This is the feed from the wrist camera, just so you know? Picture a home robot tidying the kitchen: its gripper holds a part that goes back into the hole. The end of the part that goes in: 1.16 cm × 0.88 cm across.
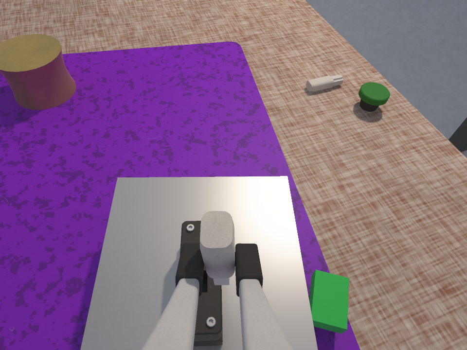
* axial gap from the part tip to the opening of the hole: 31.5 mm

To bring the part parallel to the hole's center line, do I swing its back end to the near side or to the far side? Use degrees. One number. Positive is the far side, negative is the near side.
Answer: 3

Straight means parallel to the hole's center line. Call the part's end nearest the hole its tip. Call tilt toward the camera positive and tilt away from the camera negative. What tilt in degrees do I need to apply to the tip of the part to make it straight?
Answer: +3°
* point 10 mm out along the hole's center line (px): (200, 274)
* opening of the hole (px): (200, 281)
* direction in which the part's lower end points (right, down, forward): [0.01, 0.56, 0.83]
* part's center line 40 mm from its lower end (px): (217, 237)
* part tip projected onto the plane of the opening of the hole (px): (221, 293)

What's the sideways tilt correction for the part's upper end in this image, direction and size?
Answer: Right, 3°

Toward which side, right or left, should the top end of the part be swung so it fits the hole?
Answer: right
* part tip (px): (222, 272)

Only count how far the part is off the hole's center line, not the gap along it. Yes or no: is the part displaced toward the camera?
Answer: Yes

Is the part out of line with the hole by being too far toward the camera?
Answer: Yes
